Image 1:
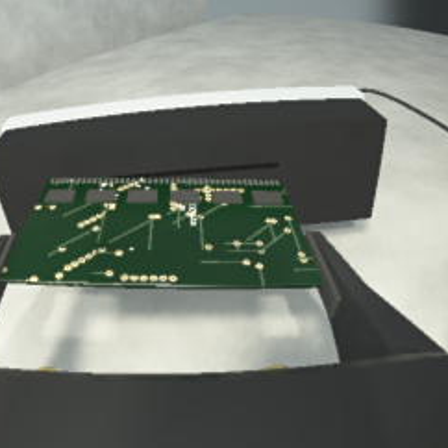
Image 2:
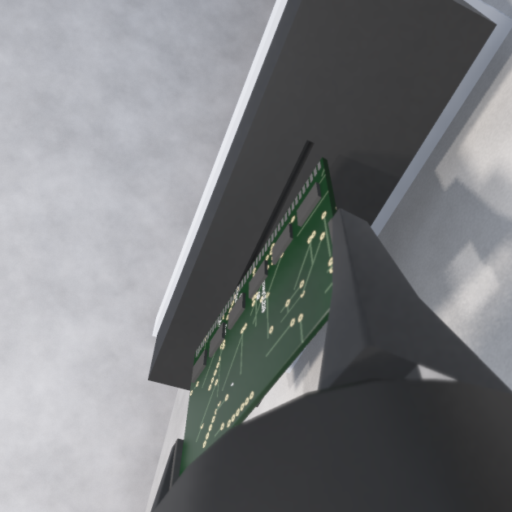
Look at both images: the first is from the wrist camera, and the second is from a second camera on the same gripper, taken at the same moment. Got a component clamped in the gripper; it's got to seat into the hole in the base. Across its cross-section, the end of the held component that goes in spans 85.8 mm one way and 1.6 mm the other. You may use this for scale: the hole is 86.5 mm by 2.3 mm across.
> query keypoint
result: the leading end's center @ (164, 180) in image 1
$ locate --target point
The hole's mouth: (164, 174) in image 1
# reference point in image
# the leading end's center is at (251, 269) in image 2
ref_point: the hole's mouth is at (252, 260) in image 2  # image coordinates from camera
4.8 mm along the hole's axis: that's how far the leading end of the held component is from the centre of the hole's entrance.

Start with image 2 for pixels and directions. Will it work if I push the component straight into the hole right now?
No. Twist the component 5.7° counterclockwise, as seen from its tail end. Then slide it straight in.
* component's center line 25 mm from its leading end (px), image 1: (162, 219)
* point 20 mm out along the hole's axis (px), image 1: (164, 202)
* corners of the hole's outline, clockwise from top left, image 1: (55, 182), (274, 162), (274, 168), (56, 188)
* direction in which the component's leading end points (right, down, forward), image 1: [0.04, -0.57, 0.82]
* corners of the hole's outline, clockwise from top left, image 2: (304, 144), (312, 147), (213, 348), (207, 346)
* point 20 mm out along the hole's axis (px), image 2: (252, 300)
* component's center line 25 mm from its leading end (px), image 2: (250, 324)
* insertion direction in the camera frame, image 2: [-0.04, -0.65, 0.76]
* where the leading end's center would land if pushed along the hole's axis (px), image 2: (251, 260)
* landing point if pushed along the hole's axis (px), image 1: (164, 173)
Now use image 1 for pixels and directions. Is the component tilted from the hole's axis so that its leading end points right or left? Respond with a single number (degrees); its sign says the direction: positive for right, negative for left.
1.5
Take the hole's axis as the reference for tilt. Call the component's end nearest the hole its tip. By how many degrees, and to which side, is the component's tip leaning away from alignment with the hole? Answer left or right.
1.5 degrees, right
